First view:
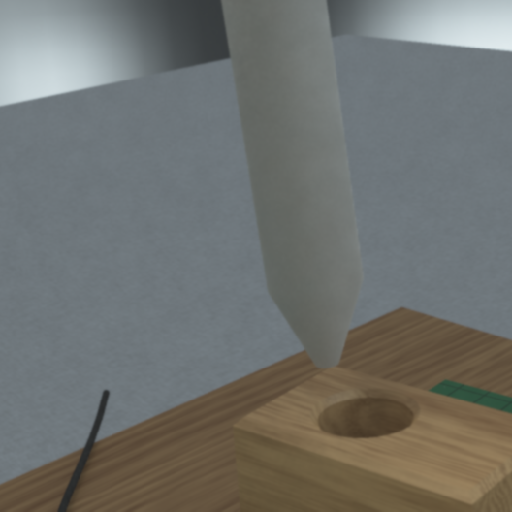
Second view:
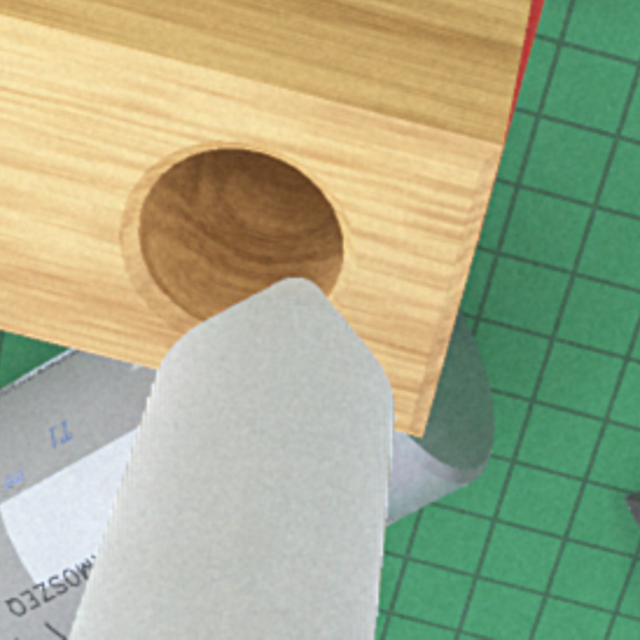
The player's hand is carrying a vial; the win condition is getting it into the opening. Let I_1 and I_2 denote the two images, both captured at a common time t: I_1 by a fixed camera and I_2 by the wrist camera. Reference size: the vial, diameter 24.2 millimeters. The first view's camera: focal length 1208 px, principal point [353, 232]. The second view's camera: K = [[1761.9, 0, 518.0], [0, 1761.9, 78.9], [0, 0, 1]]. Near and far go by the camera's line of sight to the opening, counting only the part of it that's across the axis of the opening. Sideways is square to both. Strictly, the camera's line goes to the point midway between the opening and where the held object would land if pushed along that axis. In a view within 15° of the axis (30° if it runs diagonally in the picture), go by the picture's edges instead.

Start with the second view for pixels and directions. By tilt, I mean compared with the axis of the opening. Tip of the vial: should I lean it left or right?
Right.
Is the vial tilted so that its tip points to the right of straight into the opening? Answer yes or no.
no
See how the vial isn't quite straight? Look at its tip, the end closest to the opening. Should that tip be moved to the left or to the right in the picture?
Right
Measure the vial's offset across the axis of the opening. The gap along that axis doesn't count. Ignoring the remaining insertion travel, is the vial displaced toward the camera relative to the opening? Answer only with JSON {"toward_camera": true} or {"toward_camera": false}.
{"toward_camera": true}
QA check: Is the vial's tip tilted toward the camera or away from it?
The tip is tilted 2° away from the camera.
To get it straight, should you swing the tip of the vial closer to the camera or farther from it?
closer
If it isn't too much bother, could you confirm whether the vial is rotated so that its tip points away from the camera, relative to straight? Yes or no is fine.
Yes
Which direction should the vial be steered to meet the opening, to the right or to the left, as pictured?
It should be steered to the left.
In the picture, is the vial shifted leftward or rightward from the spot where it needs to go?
It's shifted rightward.
